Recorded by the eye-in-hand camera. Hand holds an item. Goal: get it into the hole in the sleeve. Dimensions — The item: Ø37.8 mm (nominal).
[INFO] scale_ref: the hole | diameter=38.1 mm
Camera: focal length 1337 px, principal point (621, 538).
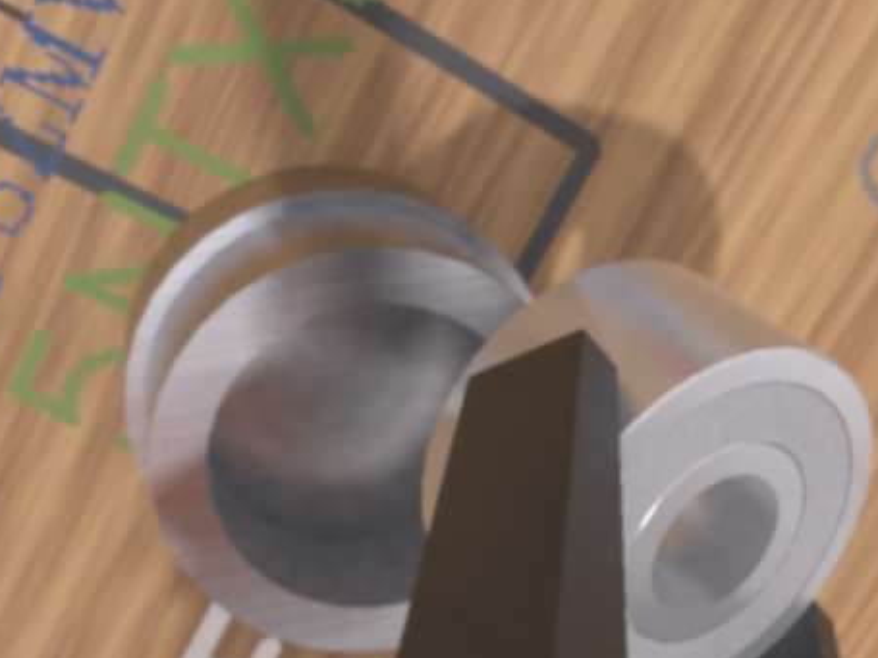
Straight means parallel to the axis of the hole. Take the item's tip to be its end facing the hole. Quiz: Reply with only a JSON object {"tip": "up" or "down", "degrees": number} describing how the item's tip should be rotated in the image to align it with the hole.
{"tip": "down", "degrees": 10}

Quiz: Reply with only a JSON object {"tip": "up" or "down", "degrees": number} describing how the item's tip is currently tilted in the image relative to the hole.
{"tip": "up", "degrees": 10}

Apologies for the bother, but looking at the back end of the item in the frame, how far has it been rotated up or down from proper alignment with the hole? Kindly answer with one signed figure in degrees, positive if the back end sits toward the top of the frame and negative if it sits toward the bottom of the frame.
-10°

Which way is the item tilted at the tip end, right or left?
Left

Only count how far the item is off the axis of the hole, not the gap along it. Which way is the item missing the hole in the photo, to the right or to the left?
It's missing it to the right.

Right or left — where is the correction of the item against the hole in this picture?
Left

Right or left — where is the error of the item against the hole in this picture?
Right

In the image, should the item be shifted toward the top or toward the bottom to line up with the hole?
Toward the bottom
